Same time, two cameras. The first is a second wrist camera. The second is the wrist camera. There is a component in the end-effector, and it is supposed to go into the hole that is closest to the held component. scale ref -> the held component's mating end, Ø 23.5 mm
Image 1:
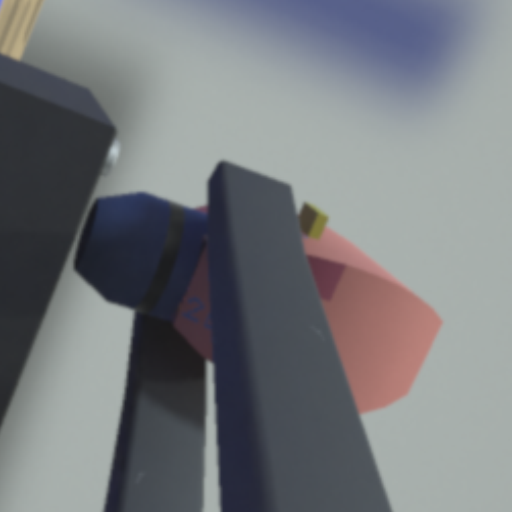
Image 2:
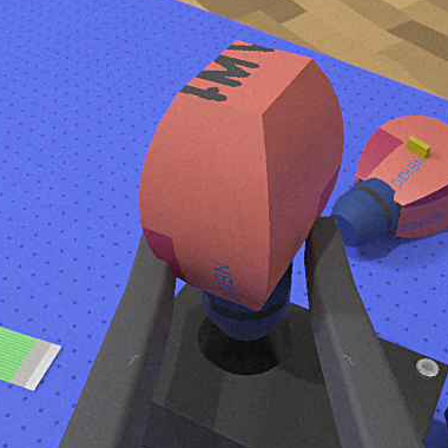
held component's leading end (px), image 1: (85, 233)
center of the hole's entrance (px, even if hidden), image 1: (52, 226)
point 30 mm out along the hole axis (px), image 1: (190, 273)
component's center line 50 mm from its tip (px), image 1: (305, 305)
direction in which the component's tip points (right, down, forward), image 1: [-0.91, -0.30, -0.29]
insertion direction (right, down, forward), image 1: [-0.89, -0.31, -0.32]
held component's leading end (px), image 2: (246, 319)
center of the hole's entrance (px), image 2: (245, 337)
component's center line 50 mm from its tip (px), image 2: (247, 174)
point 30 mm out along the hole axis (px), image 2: (250, 260)
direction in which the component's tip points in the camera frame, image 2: [0.00, 0.72, 0.69]
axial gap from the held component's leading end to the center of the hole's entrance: 6.7 mm
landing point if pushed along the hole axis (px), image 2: (244, 334)
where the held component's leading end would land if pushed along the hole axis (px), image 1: (53, 222)
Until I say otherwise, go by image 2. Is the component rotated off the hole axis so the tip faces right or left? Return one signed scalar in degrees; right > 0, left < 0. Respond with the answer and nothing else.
2.3
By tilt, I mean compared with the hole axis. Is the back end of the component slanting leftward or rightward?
It slants leftward.
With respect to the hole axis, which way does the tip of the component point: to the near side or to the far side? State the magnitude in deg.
far side, 1.2°
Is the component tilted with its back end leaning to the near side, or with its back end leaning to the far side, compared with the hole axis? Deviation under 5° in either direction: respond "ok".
ok
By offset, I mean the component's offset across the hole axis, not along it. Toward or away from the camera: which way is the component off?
Away from the camera
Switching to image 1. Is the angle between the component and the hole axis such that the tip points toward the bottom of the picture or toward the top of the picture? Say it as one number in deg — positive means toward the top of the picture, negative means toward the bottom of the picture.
-1.1
